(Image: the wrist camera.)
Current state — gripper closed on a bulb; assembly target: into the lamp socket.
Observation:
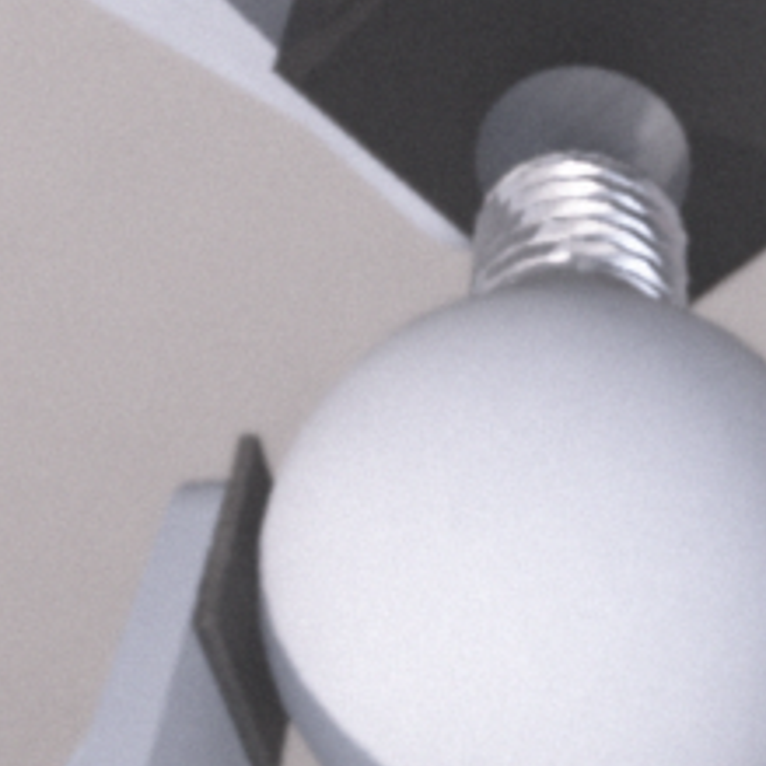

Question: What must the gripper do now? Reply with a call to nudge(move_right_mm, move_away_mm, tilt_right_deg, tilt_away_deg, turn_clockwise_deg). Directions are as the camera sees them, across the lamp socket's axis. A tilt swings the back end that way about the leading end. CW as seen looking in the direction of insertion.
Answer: nudge(0.0, 0.0, 0, 0, 0)
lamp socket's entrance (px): [583, 167]
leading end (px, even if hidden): [581, 238]
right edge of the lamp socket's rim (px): [689, 174]
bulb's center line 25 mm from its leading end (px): [574, 441]
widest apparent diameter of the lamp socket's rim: 215 px
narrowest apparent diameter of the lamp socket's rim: 188 px
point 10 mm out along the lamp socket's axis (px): [581, 233]
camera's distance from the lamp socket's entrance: 13.8 cm
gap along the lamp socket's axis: 10.7 mm
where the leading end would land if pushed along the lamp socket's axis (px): [583, 167]
